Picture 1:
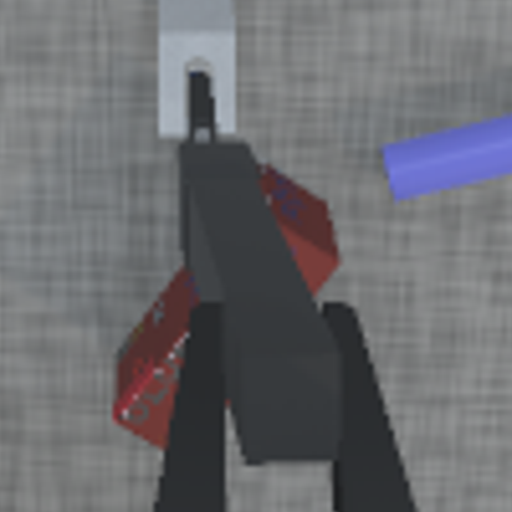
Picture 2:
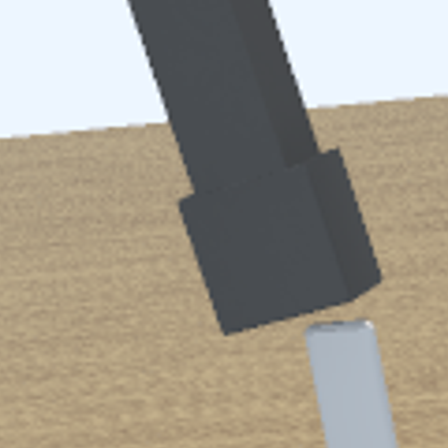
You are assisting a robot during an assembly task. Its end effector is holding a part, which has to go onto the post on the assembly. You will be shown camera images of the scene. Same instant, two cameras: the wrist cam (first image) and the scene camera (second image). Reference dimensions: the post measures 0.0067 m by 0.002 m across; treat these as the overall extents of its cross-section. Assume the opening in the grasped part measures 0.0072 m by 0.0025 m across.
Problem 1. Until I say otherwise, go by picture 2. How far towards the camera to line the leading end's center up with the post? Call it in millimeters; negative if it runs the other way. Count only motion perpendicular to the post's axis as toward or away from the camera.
2.0
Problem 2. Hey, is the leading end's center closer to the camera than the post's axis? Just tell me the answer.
No
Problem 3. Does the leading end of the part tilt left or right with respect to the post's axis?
Right
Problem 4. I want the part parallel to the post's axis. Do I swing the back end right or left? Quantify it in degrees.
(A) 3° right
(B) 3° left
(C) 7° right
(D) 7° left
C
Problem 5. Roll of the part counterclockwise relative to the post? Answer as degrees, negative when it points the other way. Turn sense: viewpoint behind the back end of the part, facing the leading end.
0
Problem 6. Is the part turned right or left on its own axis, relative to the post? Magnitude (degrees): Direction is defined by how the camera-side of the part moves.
0°
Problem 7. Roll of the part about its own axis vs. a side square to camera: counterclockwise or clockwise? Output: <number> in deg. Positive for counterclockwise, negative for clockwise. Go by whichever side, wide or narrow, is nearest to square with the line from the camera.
-26
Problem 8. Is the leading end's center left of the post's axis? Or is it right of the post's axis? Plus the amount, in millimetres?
2.8 mm left
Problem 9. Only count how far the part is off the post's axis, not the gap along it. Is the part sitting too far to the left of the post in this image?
Yes
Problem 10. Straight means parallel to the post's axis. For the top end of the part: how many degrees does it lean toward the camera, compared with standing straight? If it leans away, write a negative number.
-7°
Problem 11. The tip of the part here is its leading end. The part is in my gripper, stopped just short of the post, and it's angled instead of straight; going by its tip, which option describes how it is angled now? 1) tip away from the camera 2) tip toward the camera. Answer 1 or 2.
2
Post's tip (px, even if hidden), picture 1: (207, 214)
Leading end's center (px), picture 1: (213, 193)
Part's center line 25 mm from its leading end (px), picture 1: (231, 243)
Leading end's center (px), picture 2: (304, 309)
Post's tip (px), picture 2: (337, 322)
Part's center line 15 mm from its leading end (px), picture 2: (251, 153)
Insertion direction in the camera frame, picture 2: [0.14, 0.94, 0.29]
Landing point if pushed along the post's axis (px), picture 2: (307, 323)
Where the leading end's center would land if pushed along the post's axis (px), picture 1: (212, 189)
